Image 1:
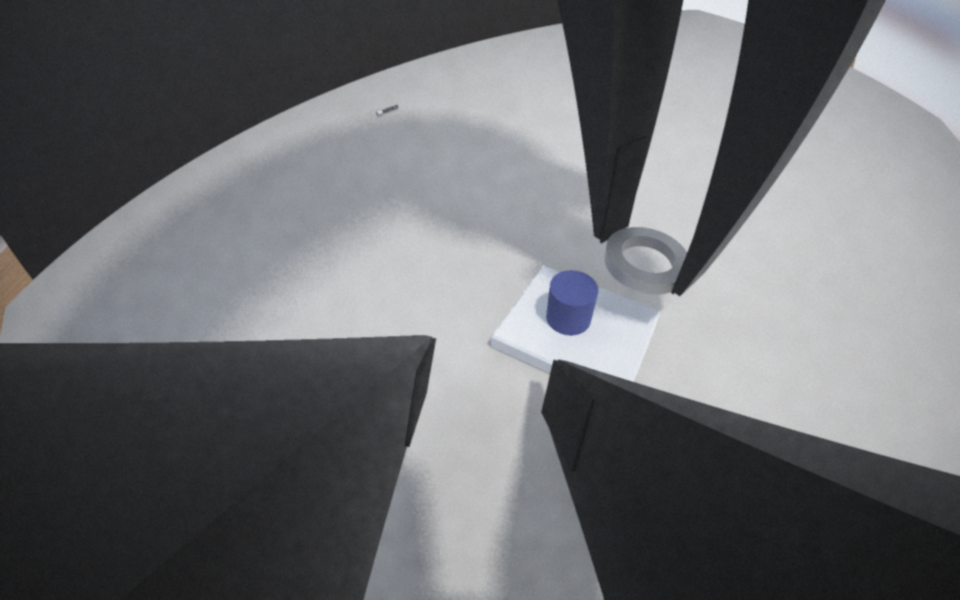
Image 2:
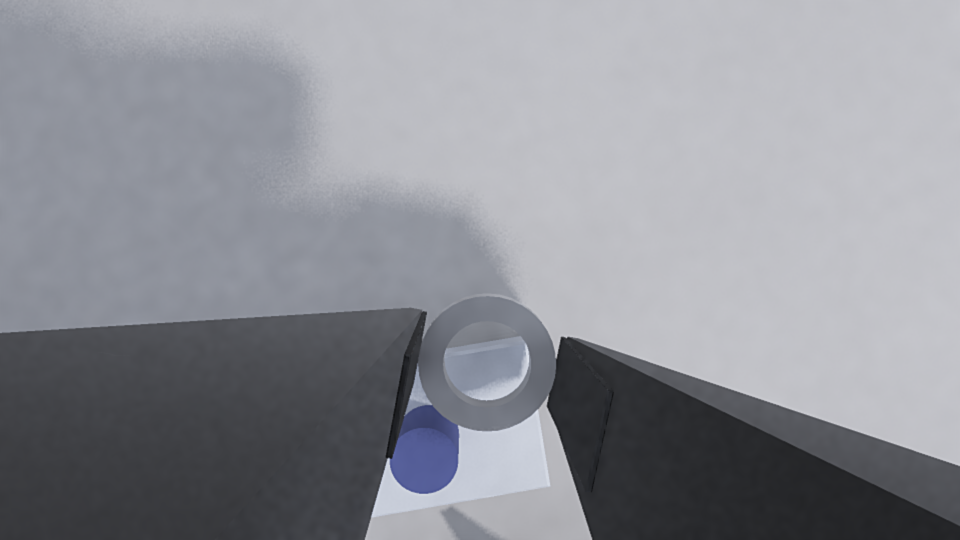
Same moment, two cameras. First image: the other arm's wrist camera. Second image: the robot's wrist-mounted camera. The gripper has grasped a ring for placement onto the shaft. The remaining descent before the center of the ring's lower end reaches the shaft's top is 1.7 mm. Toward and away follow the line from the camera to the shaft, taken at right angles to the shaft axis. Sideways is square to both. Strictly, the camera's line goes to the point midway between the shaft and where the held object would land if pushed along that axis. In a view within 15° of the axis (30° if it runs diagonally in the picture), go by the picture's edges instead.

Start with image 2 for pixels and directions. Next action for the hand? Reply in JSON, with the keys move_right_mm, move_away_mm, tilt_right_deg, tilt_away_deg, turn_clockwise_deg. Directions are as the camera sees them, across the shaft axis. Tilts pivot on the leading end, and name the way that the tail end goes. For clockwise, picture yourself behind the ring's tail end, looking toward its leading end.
{"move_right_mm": -14.3, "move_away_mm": 27.8, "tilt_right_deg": 1, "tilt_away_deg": 0, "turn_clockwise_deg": 0}
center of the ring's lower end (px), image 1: (645, 263)
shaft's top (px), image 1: (574, 287)
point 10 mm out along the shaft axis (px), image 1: (577, 266)
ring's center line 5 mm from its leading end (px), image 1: (648, 254)
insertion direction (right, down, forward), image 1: [0.04, 0.66, 0.75]
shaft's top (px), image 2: (424, 461)
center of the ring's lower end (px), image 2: (486, 359)
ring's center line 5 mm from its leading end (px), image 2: (487, 364)
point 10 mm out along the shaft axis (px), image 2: (420, 480)
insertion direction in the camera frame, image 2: [-0.03, -0.09, 1.00]
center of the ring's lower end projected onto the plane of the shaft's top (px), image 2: (486, 357)
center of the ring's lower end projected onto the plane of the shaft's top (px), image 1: (644, 267)
